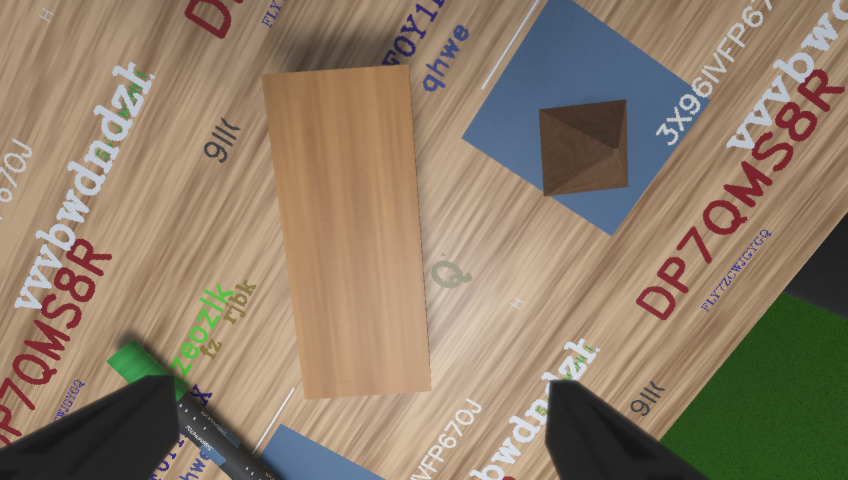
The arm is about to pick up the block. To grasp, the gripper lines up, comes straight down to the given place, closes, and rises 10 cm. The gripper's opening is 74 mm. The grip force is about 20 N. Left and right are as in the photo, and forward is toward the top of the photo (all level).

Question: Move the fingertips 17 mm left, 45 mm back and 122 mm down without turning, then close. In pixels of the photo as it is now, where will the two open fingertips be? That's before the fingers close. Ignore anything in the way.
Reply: [280, 349] and [437, 351]

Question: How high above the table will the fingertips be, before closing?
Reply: 37 mm

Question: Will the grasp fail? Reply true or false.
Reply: false
